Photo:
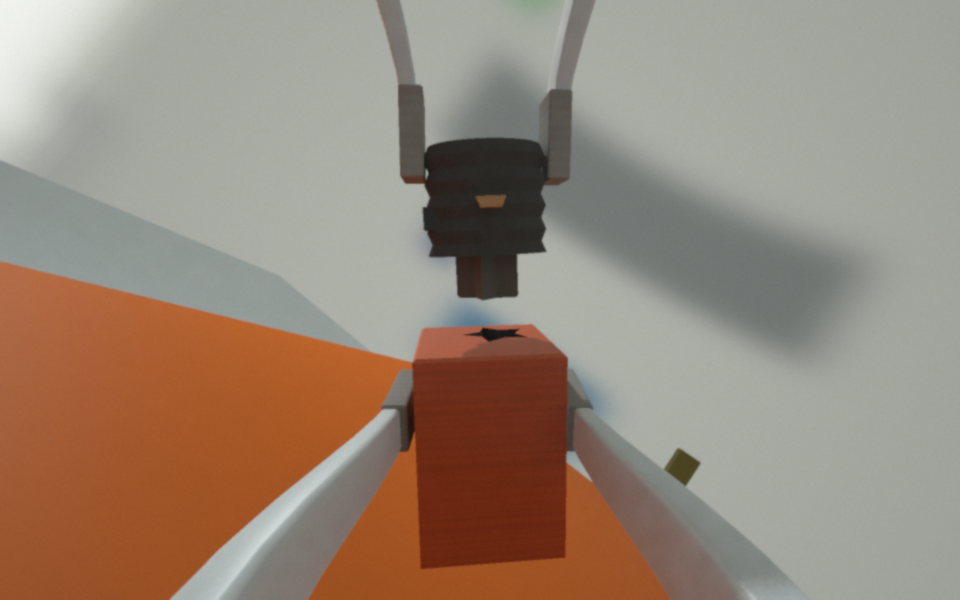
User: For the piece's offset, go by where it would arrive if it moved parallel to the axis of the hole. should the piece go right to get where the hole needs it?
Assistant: yes
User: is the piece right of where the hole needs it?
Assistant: no
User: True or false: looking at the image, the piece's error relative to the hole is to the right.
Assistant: False
